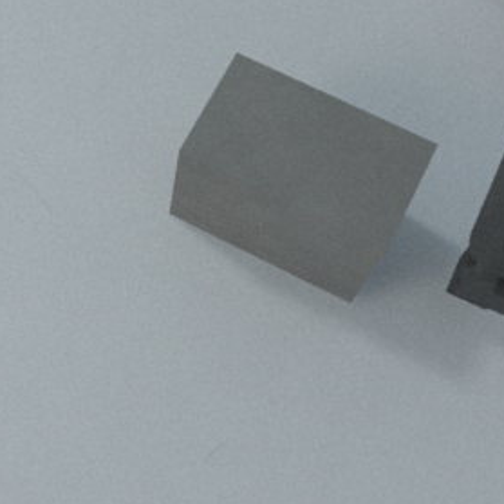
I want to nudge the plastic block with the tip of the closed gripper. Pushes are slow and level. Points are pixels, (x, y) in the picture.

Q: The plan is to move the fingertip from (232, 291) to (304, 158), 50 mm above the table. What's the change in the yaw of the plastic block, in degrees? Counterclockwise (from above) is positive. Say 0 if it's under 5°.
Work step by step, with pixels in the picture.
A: In the picture, it goes mostly up.
The center of mass is at (295, 181). Projected to the push's height, it's at (300, 167).
The push's line passes through the center of mass.
Pushing up, through the center of mass, slides it with almost no turn.
Answer: 0
